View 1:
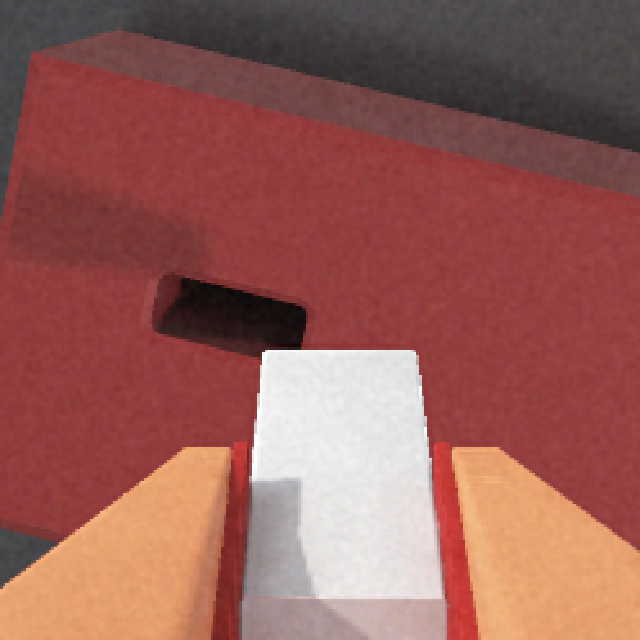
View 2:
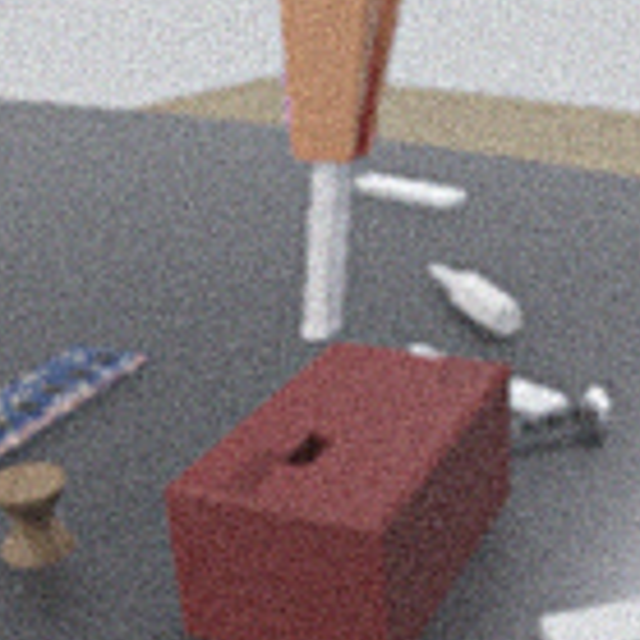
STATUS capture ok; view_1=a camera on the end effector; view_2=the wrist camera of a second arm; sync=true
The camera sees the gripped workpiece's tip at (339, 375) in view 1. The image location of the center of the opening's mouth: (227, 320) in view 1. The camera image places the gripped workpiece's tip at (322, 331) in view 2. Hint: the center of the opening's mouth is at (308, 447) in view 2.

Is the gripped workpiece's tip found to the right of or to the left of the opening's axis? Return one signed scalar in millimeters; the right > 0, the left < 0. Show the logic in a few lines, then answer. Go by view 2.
Tip at (322, 331), opening at (308, 447)
Gap along the axis ≈ 21.3 mm
Pushed straight in, it lands at (327, 417)
Its miss has a component of 21.1 px to the right
Scale that way ≈ 4.5 px/mm
Offset = 21.1 / 4.5 = 4.7 mm
Answer: 4.7
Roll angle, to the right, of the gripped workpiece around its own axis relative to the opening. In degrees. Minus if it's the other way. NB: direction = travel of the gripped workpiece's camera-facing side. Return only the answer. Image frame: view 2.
12
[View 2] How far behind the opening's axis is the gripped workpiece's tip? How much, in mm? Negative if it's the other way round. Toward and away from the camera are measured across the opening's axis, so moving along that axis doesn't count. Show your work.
View 2: tip at (322, 331), opening at (308, 447)
View 1: tip at (339, 375), opening at (227, 320)
Let g be the gap along the axis, d the offset away from view 2's camera, and s the offset to the right in view 2
s ≈ 4.7 mm
In view 2 it looks 25.3 mm out along the axis: 0.89 g + 0.46 d = 25.3
In view 1 it looks -4.4 mm out along the axis: 0.26 g - 0.86 d + 0.45 s = -4.4
Solving: g = 21.2 mm, d = 14.0 mm
Answer: 14.0
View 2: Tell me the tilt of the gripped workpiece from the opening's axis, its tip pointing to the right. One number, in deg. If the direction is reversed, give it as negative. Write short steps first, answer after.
Tip at (322, 331)
30 mm back along its center line: (331, 197)
If it were straight, that would be at (314, 201)
The difference has a component of 17.2 px to the right
At about 4.7 px/mm, that's 17.2 / 4.7 = 3.7 mm
Its back end leans asin(3.7 / 30) = 7° that way, so its tip points to the left
Answer: -7
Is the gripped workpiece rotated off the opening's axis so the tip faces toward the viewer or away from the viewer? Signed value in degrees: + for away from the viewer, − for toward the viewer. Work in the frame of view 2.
-7
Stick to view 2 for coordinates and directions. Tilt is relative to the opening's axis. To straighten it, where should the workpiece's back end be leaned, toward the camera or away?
It should be leaned toward the camera.
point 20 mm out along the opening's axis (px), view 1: (185, 358)
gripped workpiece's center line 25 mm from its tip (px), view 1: (341, 460)
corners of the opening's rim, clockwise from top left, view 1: (158, 272), (308, 309), (295, 369), (146, 332)
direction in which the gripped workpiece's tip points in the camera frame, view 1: [0.00, -0.32, 0.95]
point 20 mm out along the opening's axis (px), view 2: (302, 363)
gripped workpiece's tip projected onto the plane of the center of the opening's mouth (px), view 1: (371, 333)
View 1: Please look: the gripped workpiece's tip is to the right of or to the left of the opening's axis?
right
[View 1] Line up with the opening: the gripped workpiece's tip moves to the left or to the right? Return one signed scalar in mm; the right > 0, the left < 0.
-14.8
